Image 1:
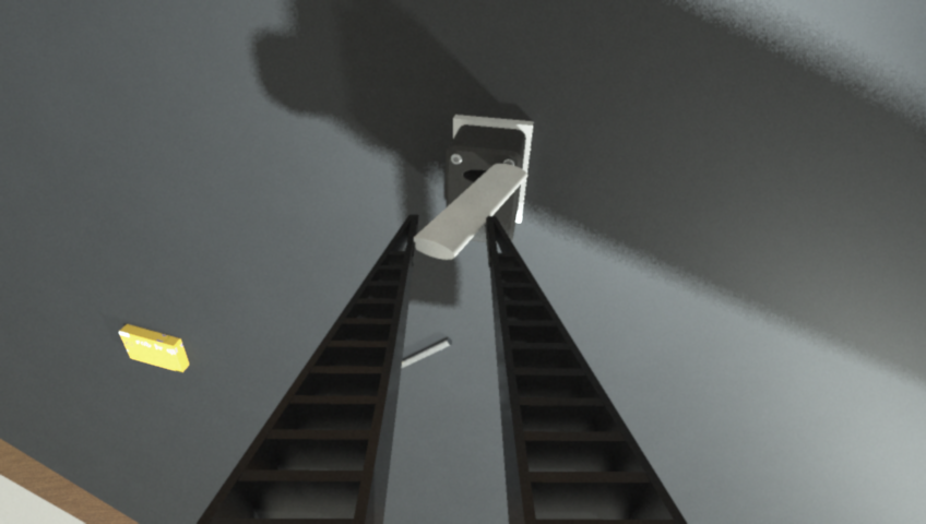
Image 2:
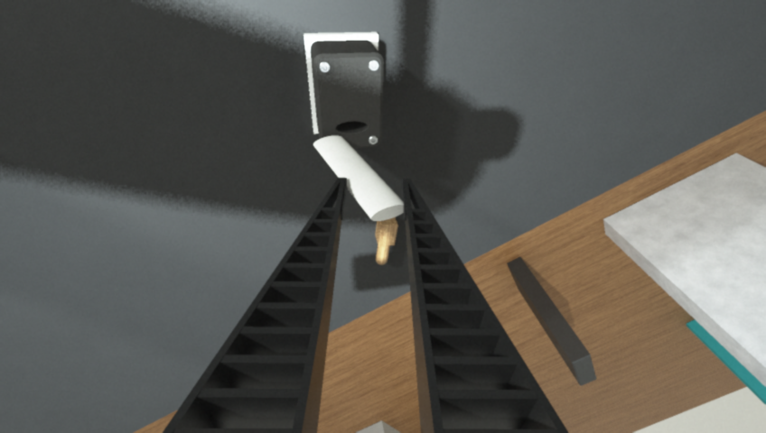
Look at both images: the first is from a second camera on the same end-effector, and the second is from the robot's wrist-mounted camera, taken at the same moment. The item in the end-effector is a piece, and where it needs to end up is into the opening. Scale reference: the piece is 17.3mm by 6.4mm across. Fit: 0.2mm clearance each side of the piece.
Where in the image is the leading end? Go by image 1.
x=509, y=171
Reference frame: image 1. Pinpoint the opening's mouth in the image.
x=480, y=176
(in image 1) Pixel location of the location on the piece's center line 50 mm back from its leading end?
x=459, y=221
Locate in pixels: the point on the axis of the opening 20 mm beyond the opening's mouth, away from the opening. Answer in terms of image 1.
x=473, y=196
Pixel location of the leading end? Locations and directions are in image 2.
x=328, y=141
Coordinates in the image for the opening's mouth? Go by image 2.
x=351, y=127
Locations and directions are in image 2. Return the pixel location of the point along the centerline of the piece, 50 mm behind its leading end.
x=368, y=188
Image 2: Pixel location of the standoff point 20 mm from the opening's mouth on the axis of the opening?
x=357, y=143
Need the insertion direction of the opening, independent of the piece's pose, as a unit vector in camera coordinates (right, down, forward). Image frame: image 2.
[-0.20, -0.60, 0.77]
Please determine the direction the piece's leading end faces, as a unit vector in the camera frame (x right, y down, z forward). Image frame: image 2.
[-0.46, -0.56, 0.69]
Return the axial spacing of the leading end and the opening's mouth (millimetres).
3.5 mm
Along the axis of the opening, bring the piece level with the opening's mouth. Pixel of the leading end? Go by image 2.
x=328, y=139
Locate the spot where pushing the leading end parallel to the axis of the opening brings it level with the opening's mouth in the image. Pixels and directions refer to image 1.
x=510, y=168
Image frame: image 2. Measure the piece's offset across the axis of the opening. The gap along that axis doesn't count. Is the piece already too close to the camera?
No
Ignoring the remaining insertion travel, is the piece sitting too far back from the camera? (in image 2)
Yes.
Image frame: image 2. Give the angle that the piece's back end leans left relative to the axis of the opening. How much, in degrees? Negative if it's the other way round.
-15.6
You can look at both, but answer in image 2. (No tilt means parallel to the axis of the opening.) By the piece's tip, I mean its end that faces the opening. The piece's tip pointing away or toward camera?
toward
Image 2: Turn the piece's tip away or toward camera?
away
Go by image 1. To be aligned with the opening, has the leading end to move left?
Yes
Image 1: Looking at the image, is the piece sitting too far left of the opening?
No
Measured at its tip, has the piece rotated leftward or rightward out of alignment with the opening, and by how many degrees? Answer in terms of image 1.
Rightward, 15.8°
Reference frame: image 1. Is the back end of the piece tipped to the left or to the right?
left
